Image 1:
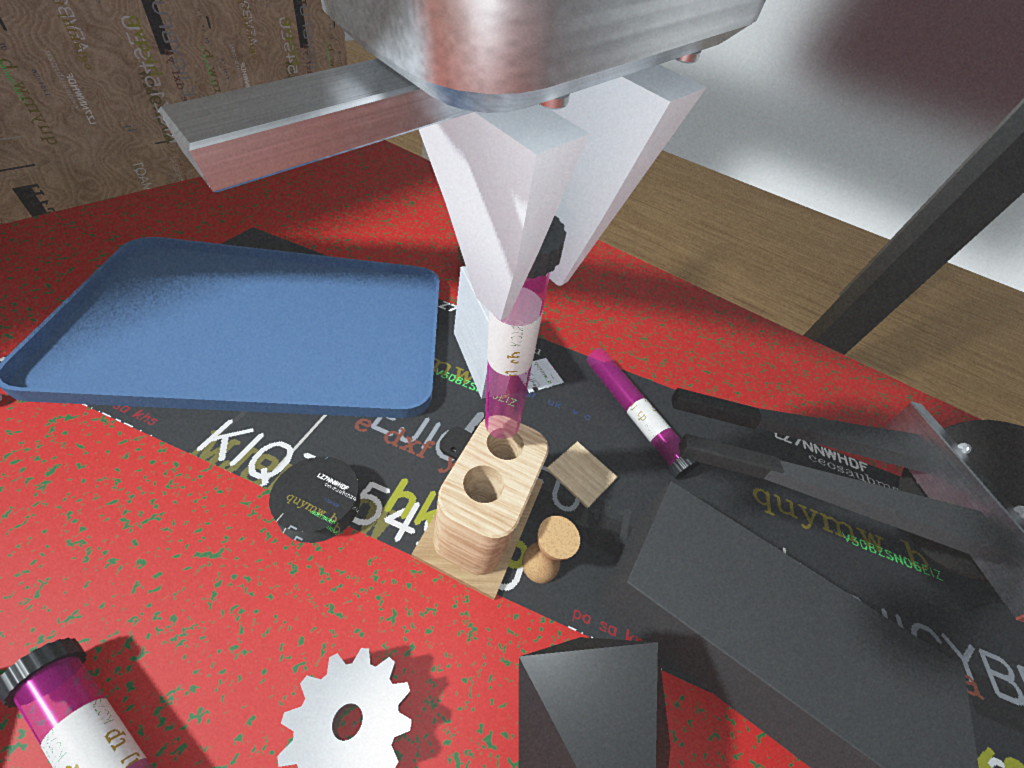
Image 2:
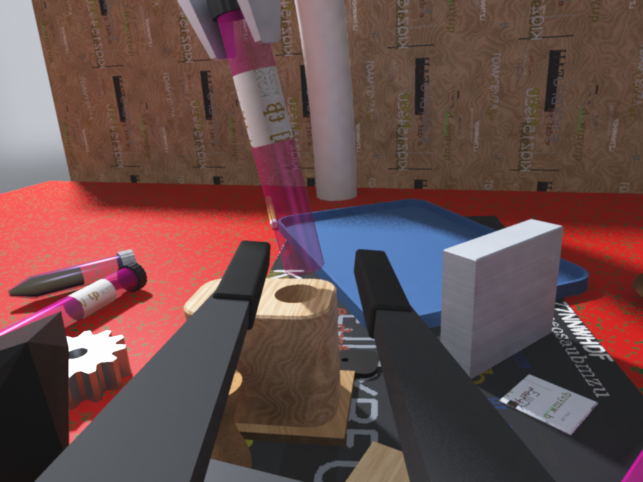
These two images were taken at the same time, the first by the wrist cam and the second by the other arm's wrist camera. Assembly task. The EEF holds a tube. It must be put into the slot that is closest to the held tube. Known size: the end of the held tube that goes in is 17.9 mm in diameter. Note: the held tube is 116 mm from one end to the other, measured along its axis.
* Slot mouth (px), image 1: (505, 443)
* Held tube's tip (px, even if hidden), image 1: (502, 423)
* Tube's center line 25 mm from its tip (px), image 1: (505, 398)
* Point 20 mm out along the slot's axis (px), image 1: (512, 420)
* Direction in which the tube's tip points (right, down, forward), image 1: [-0.07, 0.54, 0.84]
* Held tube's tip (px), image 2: (305, 269)
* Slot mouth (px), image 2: (296, 293)
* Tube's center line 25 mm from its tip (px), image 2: (291, 216)
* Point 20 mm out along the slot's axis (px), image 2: (293, 251)
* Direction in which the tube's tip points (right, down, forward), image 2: [0.23, 0.94, 0.25]
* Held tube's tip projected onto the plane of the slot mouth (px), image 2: (306, 288)
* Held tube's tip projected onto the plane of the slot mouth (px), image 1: (499, 434)
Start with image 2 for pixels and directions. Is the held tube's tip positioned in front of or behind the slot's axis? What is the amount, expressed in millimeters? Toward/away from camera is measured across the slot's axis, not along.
4.2 mm behind
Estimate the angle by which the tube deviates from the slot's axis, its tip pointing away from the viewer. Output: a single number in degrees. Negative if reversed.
-5
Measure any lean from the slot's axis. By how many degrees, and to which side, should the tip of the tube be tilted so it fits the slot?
10° to the left
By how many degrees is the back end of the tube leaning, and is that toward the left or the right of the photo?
10°, toward the left.
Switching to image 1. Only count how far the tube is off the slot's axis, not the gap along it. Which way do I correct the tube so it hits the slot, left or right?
right
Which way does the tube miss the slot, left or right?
left
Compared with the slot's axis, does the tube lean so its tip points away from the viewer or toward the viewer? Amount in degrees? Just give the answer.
10° away
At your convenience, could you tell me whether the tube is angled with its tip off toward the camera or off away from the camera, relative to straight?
Away
